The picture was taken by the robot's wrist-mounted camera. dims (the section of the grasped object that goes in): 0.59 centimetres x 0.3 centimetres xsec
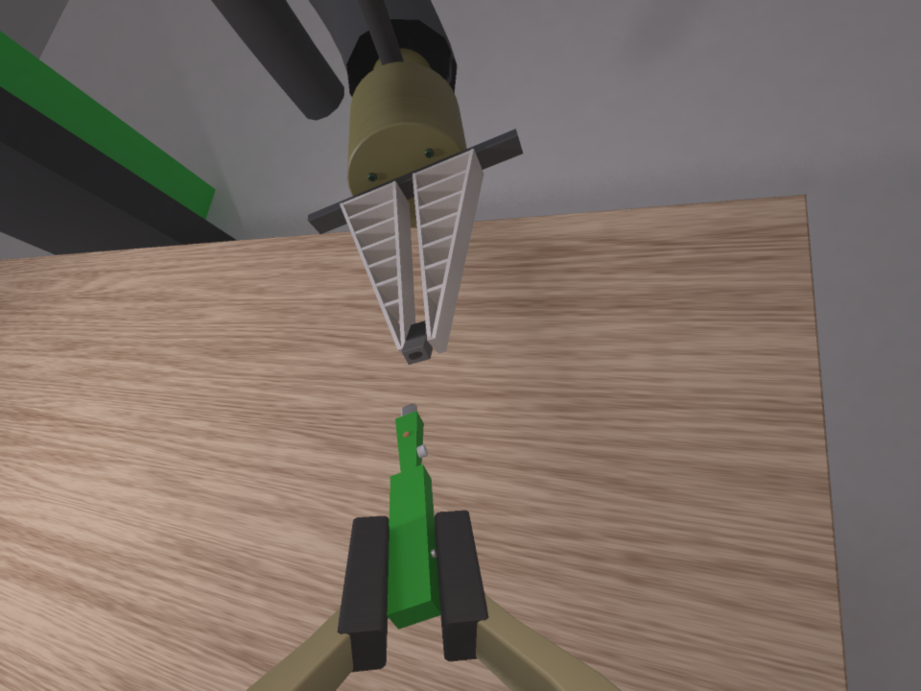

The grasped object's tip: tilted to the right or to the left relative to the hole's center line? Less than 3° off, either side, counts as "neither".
left

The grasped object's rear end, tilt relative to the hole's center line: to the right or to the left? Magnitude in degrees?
10° right

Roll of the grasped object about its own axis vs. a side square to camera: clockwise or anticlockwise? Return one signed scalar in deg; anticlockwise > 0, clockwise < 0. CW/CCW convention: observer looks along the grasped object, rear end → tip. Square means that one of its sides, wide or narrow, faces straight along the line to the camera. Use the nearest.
23

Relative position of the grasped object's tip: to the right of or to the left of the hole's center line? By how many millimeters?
3.2 mm right

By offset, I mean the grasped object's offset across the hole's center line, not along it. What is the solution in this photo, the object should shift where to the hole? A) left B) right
A

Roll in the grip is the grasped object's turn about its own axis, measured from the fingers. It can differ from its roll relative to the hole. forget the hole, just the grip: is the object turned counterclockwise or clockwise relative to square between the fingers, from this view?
counterclockwise

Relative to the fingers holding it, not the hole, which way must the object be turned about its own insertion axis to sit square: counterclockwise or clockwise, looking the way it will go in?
Clockwise

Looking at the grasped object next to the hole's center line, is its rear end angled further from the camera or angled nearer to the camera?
nearer

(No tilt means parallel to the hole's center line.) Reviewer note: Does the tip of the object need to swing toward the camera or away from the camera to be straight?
The tip needs to swing 6° toward the camera.

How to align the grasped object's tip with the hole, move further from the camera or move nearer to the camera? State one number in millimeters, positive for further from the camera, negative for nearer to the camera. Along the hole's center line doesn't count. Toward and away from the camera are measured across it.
-1.6

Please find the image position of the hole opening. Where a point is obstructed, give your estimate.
[415, 355]

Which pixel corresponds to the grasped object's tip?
[409, 408]

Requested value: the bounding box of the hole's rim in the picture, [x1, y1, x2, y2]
[408, 351, 422, 359]

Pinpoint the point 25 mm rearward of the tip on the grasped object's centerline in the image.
[410, 458]

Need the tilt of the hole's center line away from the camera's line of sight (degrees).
35

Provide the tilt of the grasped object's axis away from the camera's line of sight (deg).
37

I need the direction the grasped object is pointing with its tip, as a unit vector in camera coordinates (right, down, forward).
[-0.11, -0.49, 0.86]
